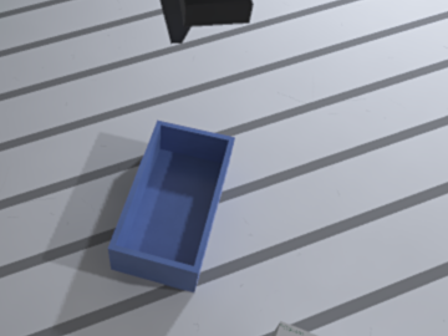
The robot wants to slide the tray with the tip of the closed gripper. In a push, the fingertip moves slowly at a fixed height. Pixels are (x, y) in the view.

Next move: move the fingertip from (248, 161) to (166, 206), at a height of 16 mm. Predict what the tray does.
It slides, and turns counterclockwise by about 20° (seen from above).
